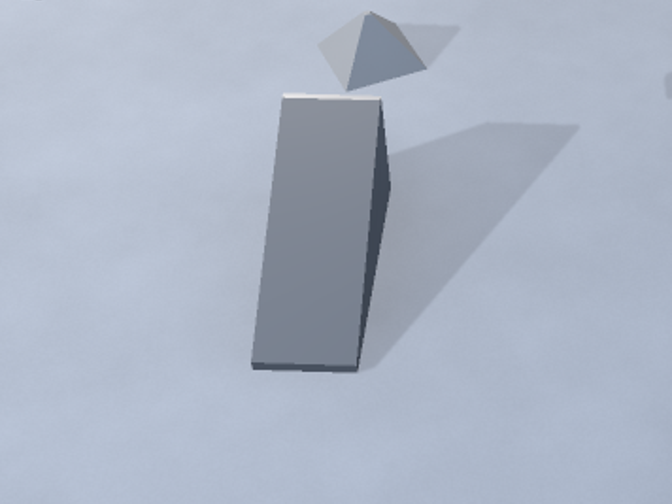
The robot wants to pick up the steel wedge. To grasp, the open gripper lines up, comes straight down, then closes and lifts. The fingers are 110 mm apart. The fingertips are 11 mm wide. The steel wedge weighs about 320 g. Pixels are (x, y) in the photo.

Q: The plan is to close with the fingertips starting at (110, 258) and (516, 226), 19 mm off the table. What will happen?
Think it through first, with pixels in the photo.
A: Way in: clear.
The fingers overlap it by 1 mm from their tips.
They meet a corner or a slope.
That's too steep for friction to hold.
Answer: It slips out as the fingers close.
